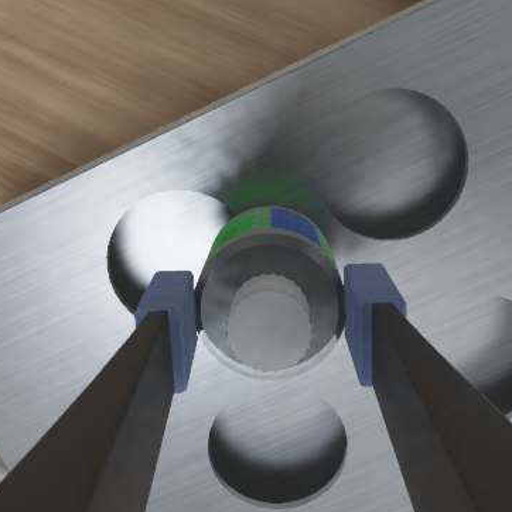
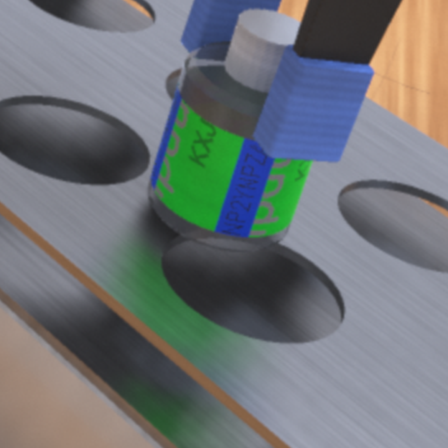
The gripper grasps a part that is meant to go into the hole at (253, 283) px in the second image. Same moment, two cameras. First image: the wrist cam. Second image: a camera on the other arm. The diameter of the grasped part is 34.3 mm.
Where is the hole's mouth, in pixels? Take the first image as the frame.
[181, 263]
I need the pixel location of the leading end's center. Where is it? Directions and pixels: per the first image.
[270, 264]
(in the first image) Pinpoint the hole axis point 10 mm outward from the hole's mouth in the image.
[176, 274]
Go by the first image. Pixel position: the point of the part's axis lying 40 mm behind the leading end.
[269, 315]
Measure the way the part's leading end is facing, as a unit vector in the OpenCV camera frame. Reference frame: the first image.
[0.03, -0.17, 0.98]
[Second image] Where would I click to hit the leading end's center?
[216, 213]
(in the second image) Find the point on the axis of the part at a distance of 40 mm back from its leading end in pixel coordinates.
[264, 64]
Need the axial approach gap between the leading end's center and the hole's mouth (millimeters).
1.7 mm
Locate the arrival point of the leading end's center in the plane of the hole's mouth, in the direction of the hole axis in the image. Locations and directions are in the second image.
[214, 219]
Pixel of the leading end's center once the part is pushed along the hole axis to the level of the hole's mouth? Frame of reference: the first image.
[270, 263]
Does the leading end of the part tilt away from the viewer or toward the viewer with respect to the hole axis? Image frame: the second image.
away
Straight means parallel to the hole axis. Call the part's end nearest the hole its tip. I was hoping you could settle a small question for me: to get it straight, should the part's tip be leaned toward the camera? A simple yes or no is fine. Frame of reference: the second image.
Yes
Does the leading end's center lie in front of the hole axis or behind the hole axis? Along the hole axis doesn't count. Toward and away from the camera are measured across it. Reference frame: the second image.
behind
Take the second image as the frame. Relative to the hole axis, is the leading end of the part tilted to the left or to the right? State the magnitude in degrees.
right, 1°
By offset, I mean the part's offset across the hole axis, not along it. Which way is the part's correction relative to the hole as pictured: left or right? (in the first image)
Left
